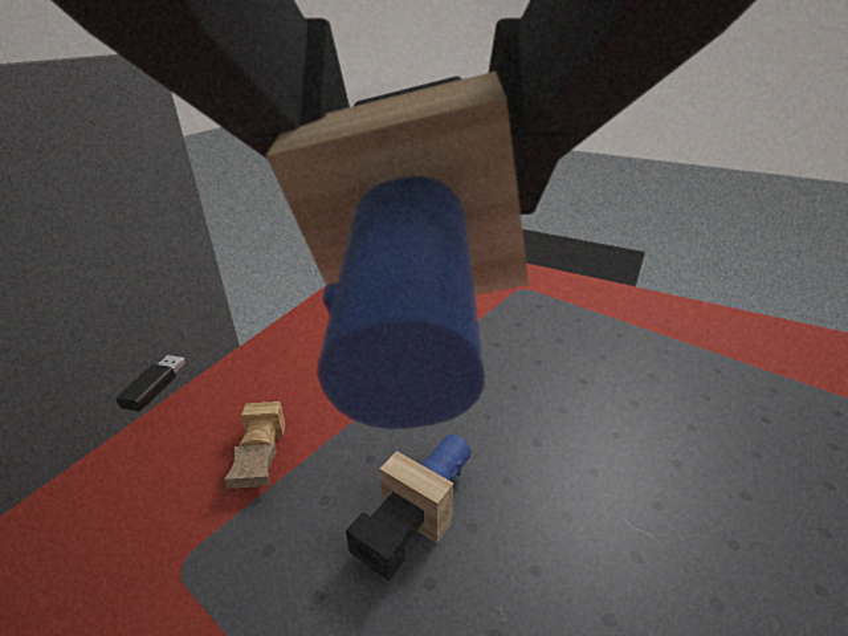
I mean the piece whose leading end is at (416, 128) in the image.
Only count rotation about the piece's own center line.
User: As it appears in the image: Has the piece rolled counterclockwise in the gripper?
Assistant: Yes
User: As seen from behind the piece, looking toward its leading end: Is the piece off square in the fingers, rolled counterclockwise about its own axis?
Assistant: Yes
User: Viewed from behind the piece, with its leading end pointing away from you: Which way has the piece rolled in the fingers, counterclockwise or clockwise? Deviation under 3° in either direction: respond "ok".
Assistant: Counterclockwise
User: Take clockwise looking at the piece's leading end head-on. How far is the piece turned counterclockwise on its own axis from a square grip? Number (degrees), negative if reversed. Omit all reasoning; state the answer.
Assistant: -13
